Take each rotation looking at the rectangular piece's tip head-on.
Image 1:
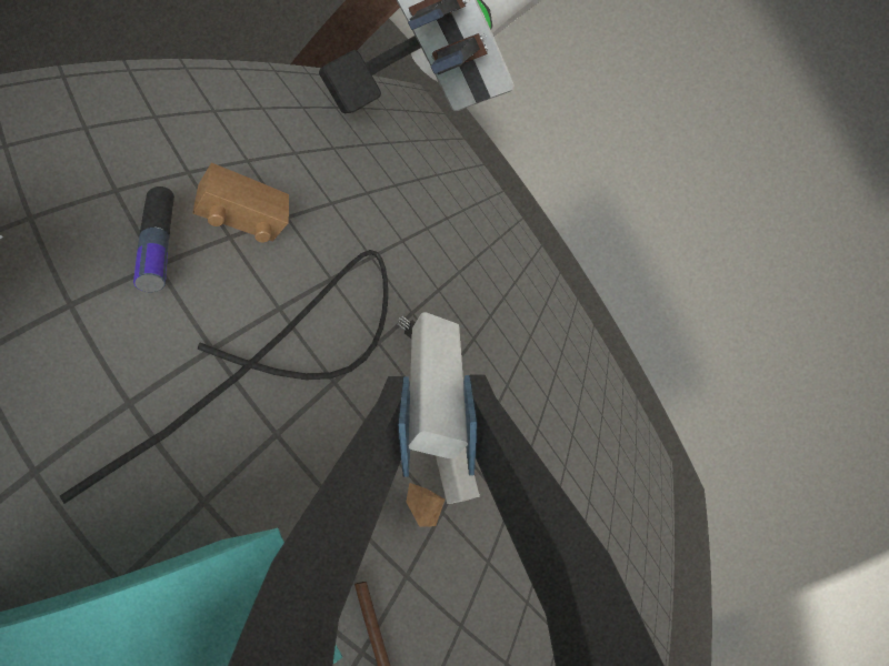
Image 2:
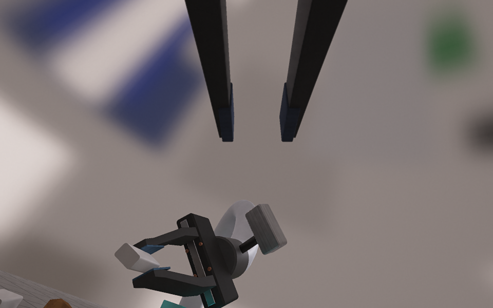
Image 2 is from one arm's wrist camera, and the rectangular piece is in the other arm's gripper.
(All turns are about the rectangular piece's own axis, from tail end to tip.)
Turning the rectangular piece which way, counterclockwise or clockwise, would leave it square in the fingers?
clockwise
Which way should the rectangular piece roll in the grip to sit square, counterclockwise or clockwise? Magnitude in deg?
clockwise, 26.6°
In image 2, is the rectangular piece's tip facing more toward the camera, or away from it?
toward
